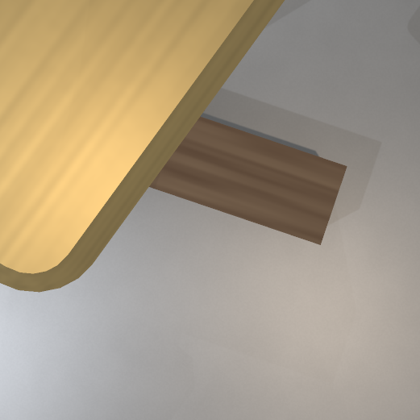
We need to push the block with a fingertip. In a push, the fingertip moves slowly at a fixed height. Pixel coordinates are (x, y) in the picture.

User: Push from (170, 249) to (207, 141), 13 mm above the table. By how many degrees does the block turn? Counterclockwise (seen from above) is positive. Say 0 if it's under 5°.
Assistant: -31

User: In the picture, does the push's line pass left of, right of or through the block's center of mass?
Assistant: Left of it

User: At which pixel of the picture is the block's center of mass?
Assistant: (228, 172)

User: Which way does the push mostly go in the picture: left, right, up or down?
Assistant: up
